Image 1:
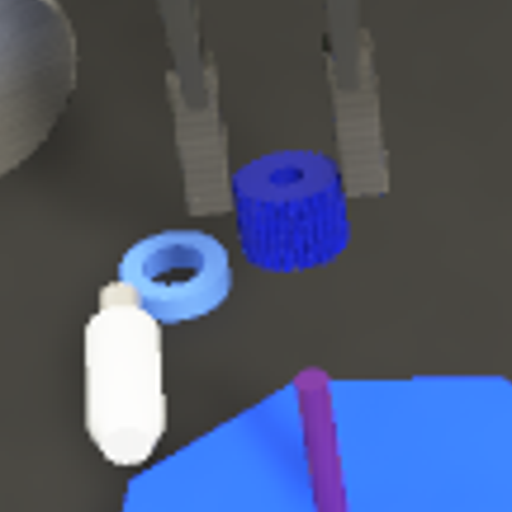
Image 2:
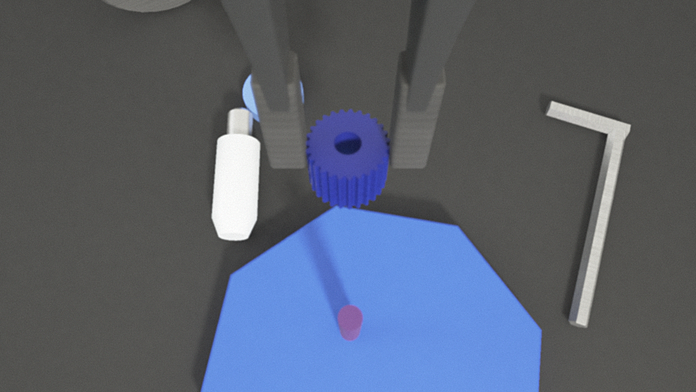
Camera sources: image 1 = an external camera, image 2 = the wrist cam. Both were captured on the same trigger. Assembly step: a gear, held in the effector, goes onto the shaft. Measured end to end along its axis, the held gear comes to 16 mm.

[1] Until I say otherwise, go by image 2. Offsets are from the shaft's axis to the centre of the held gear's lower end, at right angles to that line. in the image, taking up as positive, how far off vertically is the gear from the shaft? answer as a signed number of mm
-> +40.7 mm
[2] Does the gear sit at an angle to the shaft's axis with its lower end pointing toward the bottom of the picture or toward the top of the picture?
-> Down
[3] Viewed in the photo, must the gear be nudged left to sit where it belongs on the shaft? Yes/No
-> No
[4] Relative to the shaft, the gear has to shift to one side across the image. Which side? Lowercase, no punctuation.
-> right
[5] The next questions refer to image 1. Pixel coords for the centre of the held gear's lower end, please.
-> (295, 244)
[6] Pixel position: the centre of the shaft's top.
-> (311, 380)
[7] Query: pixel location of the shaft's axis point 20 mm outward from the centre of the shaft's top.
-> (299, 304)
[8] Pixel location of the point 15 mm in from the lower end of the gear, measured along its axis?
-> (286, 182)
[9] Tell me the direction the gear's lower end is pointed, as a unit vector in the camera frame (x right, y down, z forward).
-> [0.10, 0.84, 0.53]
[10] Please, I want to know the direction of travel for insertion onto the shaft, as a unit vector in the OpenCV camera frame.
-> [0.09, 0.75, 0.66]
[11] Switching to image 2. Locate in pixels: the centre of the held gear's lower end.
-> (347, 174)
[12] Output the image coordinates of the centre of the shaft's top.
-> (350, 317)
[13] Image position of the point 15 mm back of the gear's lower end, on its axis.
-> (347, 146)
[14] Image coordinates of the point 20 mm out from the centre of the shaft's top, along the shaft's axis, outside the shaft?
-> (350, 307)
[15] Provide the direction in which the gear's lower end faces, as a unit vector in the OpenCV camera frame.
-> [0.00, 0.48, 0.88]
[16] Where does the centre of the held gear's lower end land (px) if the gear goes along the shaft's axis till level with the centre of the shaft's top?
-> (347, 178)
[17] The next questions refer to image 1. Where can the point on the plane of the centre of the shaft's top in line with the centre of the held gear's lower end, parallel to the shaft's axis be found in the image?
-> (297, 254)
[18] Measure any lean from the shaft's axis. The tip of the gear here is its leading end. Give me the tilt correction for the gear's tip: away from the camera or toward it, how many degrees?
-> Away from the camera, 9.1°
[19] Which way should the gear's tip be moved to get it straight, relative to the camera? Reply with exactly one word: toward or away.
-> away
